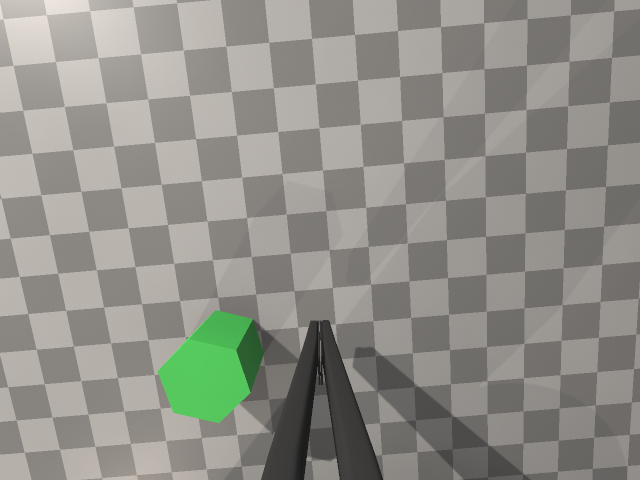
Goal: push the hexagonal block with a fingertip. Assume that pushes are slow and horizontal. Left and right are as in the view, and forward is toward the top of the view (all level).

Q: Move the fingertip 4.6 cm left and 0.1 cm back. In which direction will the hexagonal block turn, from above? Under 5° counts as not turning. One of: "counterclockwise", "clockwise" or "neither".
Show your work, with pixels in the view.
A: The push goes from (319, 332) to (231, 334).
In the view, it goes mostly left.
The center of mass is at (217, 361).
The push's line passes above the center of mass.
Pushing left, above the center of mass, turns it counterclockwise.
Answer: counterclockwise

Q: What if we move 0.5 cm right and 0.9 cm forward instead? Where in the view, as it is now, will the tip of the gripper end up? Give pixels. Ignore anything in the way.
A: (329, 316)

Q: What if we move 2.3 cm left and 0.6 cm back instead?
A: (276, 344)
